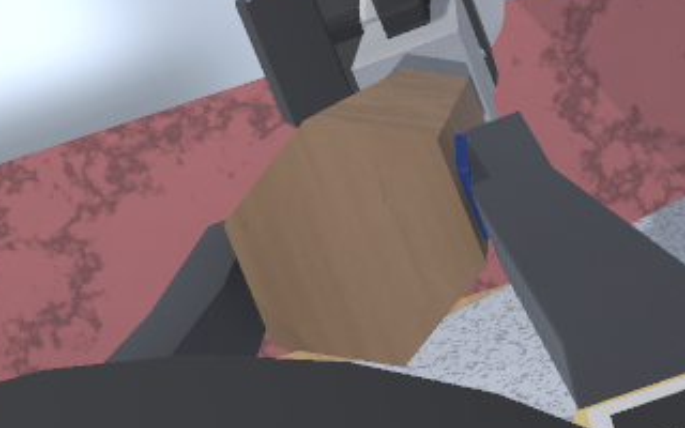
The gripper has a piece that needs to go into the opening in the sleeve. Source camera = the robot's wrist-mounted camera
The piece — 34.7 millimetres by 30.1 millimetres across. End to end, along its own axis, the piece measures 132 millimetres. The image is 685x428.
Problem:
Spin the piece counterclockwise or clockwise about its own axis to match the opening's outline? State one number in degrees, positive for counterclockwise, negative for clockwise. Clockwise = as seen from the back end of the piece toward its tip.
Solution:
-1

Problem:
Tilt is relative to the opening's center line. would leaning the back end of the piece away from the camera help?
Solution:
yes

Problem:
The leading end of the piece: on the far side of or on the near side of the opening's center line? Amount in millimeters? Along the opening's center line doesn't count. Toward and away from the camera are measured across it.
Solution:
2.4 mm to the near side

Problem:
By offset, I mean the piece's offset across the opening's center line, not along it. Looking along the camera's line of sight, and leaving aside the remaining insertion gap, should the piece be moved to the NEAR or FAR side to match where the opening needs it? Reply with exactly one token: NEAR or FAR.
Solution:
FAR

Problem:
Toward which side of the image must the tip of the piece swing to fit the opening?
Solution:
Left

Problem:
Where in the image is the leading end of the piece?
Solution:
(427, 129)

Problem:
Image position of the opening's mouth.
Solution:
(428, 108)

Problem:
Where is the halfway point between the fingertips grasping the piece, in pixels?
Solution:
(374, 200)

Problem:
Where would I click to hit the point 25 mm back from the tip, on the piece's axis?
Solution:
(419, 141)

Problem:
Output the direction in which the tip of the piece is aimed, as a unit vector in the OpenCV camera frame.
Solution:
[0.05, -0.05, 1.00]

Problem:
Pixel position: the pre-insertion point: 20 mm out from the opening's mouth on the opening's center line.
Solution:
(427, 128)

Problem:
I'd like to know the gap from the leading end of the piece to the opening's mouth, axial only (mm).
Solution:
28.9

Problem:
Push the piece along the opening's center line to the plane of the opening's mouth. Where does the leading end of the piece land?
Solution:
(428, 100)

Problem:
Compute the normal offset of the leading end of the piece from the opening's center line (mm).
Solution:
2.4

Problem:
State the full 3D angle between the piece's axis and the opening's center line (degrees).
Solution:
12
